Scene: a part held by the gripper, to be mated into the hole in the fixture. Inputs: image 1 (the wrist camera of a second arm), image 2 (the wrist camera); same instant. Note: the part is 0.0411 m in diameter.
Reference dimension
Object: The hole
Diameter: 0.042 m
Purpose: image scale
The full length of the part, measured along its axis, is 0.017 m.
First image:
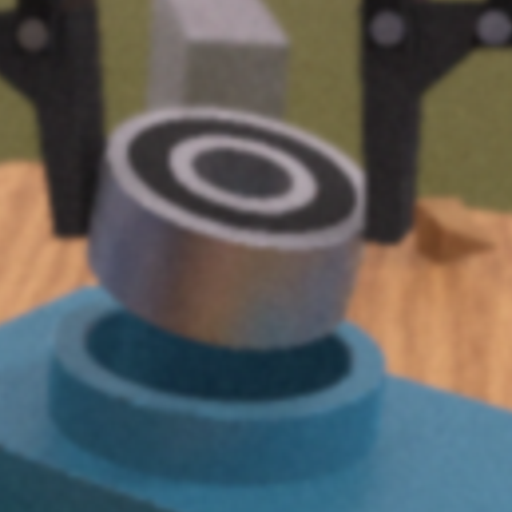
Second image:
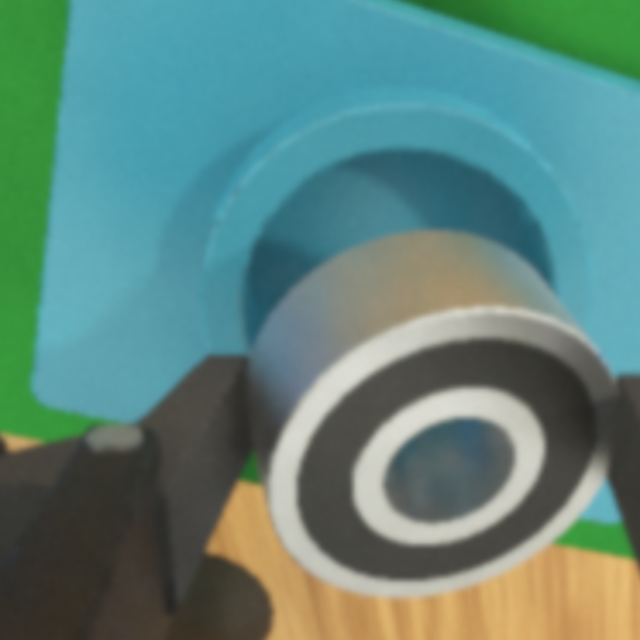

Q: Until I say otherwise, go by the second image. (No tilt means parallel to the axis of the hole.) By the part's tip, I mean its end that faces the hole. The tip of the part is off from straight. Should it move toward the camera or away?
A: away

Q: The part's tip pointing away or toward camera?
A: toward

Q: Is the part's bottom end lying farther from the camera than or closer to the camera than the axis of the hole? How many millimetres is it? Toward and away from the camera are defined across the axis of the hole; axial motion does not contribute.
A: Farther, 3.7 mm

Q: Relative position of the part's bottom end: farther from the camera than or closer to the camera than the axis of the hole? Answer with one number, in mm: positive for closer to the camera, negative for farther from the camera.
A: -3.7
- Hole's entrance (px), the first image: (219, 345)
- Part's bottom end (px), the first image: (218, 271)
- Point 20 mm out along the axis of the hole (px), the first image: (229, 224)
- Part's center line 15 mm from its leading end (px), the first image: (239, 186)
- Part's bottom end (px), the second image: (408, 384)
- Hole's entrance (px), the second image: (399, 312)
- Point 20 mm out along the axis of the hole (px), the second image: (415, 380)
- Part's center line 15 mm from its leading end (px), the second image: (444, 459)
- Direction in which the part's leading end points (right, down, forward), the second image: [-0.25, -0.65, 0.72]
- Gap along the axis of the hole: 13.5 mm
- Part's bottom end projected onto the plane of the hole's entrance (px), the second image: (397, 338)
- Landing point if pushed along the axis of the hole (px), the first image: (212, 354)

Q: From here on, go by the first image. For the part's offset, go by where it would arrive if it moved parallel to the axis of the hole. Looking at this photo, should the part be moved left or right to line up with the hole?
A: It should be moved right.

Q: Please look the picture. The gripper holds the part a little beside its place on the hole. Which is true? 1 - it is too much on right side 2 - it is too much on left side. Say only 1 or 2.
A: 2
